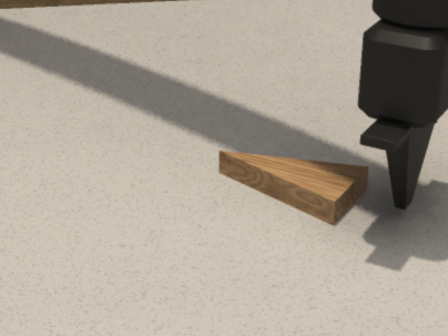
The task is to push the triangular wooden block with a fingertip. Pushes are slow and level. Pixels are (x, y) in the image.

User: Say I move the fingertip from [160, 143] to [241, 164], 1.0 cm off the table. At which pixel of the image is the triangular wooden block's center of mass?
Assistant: [305, 183]

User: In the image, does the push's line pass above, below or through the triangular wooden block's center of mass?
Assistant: Through it

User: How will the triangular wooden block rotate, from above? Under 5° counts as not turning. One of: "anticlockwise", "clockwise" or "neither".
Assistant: neither
